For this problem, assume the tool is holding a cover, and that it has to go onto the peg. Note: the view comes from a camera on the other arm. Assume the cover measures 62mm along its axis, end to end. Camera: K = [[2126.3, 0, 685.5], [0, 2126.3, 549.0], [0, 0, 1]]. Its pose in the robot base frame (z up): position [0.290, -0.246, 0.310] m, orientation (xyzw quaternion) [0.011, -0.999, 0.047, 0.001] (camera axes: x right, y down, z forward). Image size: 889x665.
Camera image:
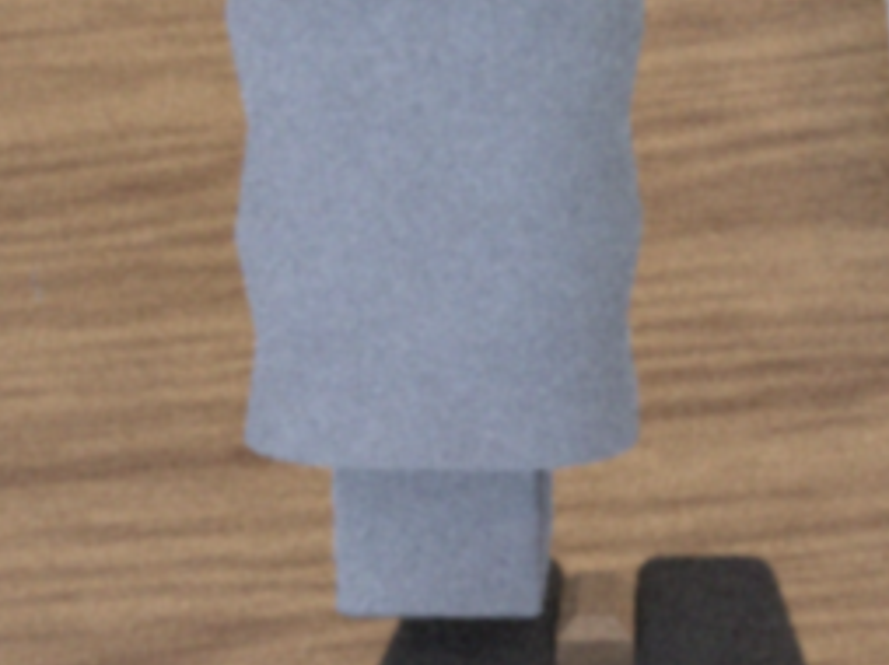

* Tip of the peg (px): (597, 592)
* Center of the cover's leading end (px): (451, 569)
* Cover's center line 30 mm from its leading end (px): (444, 64)
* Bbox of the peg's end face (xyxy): [576, 570, 616, 616]
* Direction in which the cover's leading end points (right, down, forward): [-0.02, 0.95, 0.31]
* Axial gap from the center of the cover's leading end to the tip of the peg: 0.2 cm
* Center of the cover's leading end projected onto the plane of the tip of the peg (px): (451, 594)

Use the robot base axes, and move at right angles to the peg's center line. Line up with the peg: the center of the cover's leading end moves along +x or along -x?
-x

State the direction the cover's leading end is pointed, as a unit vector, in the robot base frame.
[0.00, 0.92, -0.40]

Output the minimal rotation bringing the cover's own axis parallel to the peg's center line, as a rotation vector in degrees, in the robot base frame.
[0, 0, 0]

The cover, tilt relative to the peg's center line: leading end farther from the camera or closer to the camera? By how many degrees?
0.0°

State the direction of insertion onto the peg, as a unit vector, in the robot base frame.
[0.00, 0.92, -0.40]

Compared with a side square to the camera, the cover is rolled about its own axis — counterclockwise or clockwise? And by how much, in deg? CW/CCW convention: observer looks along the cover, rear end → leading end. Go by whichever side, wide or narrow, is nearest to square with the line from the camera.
Clockwise, 5.3°
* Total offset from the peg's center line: 0.9 cm
